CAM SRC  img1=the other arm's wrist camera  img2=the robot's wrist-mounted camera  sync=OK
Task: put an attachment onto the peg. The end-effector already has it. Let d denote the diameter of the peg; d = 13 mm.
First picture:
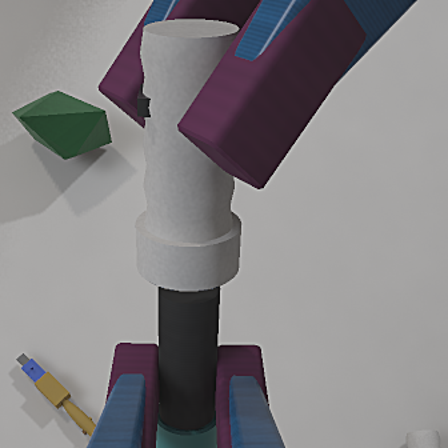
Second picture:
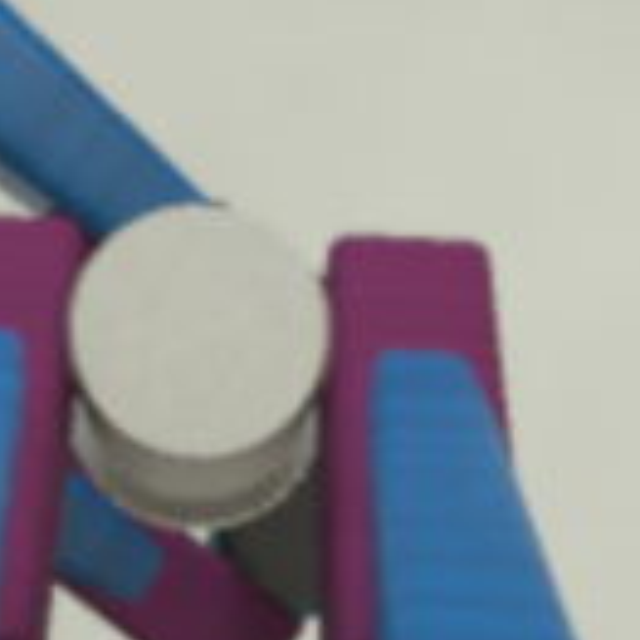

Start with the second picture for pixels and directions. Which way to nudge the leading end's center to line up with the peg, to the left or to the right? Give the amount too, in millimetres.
9 mm right

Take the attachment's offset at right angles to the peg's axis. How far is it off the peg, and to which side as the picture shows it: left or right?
9 mm to the left

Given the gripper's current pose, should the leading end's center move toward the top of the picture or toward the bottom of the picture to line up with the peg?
down
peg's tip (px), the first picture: (189,287)
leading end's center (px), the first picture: (187,266)
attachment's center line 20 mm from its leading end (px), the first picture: (189,160)
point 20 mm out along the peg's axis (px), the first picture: (190,196)
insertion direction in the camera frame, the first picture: [0.00, 0.82, 0.57]
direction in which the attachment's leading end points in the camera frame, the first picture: [0.00, 0.82, 0.57]
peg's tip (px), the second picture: (317,511)
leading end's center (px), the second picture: (195,400)
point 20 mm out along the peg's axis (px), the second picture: (333,495)
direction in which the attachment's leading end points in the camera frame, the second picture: [0.02, 0.14, 0.99]
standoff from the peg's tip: 11 mm
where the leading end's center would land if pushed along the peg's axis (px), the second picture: (194,414)
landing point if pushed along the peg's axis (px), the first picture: (187,318)
